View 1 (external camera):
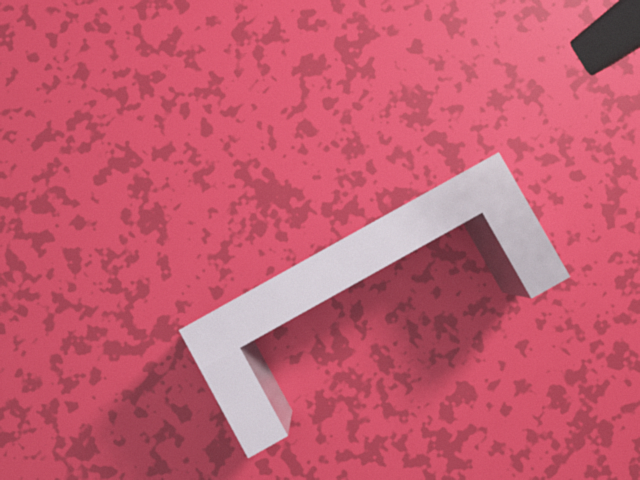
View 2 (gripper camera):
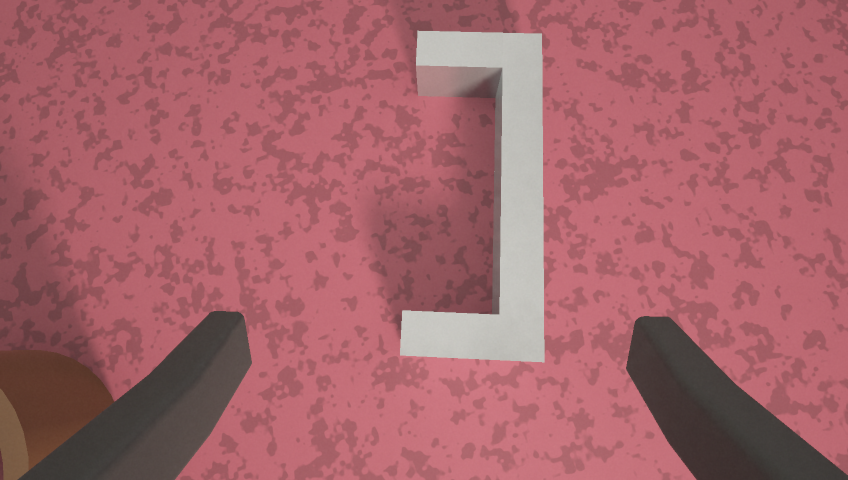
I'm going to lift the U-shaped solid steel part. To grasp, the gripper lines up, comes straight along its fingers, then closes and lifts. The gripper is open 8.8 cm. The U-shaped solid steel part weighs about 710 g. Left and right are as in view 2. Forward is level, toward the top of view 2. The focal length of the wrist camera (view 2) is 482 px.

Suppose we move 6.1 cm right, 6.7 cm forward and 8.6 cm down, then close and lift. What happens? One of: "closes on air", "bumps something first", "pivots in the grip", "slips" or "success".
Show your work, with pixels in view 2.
Open fingertips: (475, 184) and (681, 185)
Their height above the table: 1.1 cm
Way in: clear.
The fingers overlap it by 2.4 cm from their tips.
Width at the pads: 1.6 cm
Once gripped, the pads press on it head-on.
Weight: about 710 g
Center of mass: (494, 193)
The pads can hold that.
Answer: success
